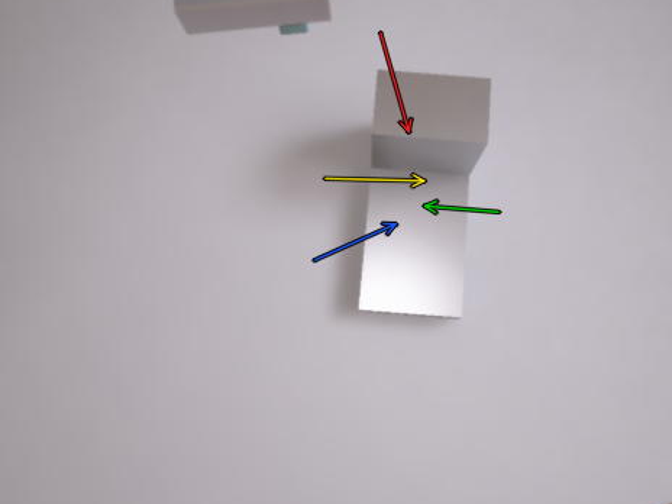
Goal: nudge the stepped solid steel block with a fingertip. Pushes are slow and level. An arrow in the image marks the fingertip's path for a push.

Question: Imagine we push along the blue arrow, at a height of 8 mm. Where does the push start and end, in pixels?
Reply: From [314, 260] to [395, 224]

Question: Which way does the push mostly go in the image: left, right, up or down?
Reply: right

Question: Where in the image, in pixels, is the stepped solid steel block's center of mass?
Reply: [421, 174]

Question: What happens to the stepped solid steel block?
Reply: It slides, and turns counterclockwise by about 15° (seen from above).
